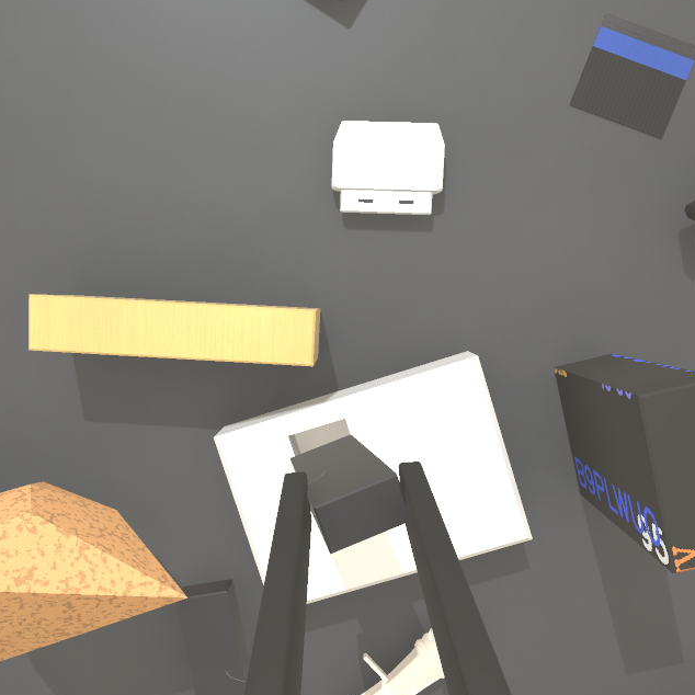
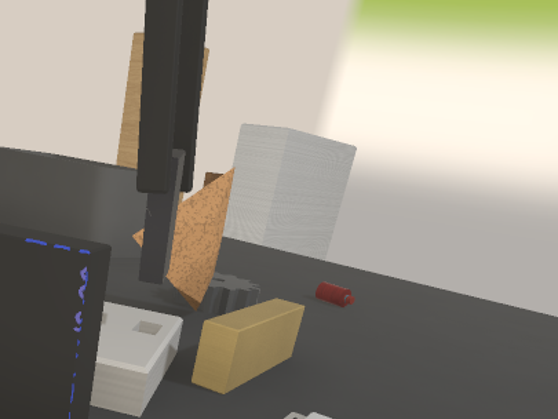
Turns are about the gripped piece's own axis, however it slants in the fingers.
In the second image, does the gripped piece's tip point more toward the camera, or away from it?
Away
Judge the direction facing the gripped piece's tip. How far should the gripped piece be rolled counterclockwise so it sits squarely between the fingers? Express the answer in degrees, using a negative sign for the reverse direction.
15
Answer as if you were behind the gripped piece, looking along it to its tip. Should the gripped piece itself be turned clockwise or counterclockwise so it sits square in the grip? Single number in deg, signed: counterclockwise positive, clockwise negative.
-15
